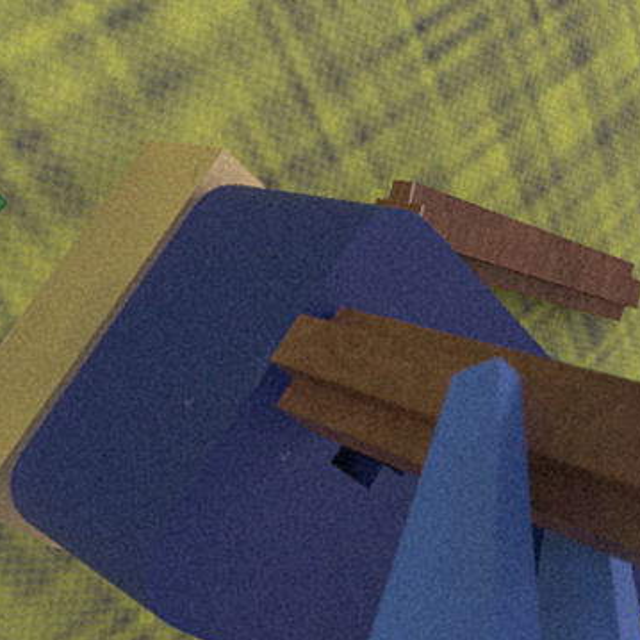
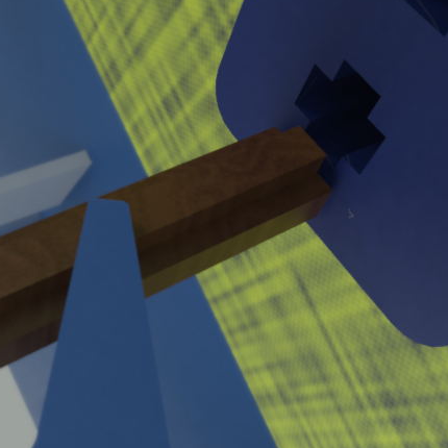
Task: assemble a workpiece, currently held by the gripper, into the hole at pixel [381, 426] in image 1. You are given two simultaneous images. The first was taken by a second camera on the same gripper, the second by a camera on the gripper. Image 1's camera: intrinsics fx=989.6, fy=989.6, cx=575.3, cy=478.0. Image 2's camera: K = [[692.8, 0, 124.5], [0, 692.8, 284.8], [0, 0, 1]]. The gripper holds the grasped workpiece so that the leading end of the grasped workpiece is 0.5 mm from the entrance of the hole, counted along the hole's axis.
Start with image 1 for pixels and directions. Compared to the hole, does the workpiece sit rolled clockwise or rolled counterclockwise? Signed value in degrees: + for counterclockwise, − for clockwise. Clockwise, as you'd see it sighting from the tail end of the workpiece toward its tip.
0
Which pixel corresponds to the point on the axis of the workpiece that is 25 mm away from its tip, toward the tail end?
[454, 412]
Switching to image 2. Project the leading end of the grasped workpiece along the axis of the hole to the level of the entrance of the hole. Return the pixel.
[299, 170]
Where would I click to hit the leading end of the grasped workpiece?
[297, 170]
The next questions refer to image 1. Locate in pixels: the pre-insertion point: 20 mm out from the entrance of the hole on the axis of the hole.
[483, 464]
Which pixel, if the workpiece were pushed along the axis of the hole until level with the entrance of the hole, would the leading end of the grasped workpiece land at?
[324, 368]
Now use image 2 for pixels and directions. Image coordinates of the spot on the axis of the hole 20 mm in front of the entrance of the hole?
[232, 157]
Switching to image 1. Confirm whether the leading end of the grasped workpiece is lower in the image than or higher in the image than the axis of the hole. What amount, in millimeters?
4.5 mm higher
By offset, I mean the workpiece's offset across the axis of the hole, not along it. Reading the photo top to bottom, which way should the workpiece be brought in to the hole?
Toward the bottom
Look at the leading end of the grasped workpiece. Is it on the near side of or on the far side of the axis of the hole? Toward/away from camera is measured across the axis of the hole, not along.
near side
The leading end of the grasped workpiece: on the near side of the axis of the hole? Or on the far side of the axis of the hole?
near side
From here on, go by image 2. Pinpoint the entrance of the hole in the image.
[337, 119]
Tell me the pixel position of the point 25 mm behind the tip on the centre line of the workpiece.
[172, 225]
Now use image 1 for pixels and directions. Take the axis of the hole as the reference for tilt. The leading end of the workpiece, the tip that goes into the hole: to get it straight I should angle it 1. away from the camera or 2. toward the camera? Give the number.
2
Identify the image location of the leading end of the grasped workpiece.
[326, 369]
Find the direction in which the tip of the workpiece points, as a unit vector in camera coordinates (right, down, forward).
[-0.71, -0.25, 0.65]
